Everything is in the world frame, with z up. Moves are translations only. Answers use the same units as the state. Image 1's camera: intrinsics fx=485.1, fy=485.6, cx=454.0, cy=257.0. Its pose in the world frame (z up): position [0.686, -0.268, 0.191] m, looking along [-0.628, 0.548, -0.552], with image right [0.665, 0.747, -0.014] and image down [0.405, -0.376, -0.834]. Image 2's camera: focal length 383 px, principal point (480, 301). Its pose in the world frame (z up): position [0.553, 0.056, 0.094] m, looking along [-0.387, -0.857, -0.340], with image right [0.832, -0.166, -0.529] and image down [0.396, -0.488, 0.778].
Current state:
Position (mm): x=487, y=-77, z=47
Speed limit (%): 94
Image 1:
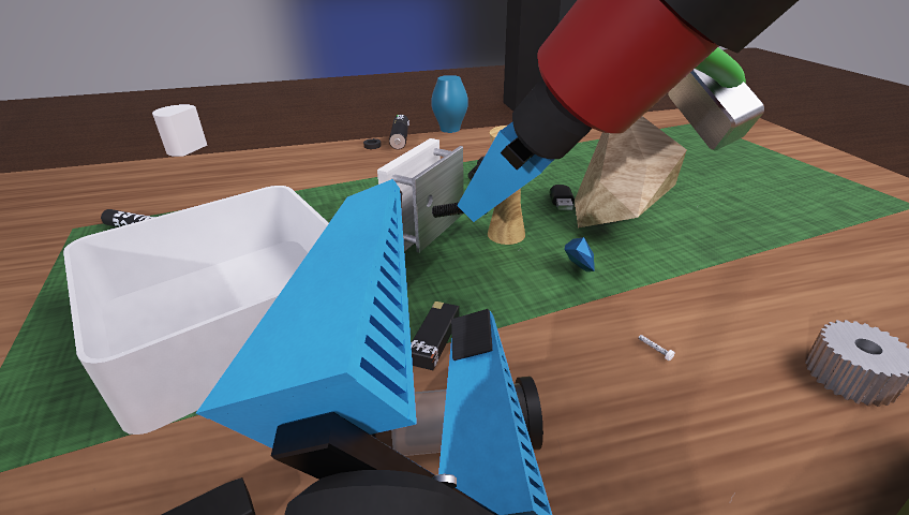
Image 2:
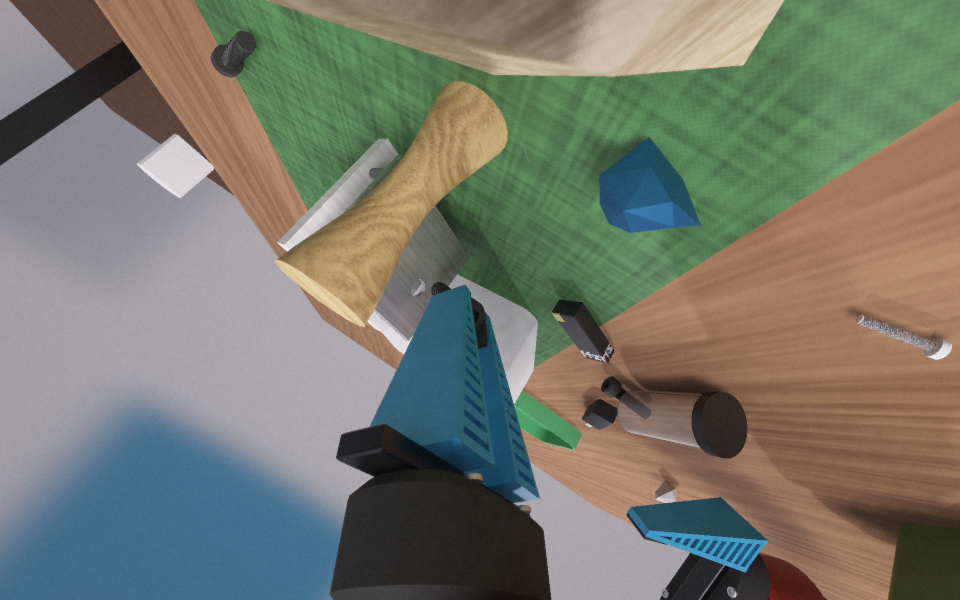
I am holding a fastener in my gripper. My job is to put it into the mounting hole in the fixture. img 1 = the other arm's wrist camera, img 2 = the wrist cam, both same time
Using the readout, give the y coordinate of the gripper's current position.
-77
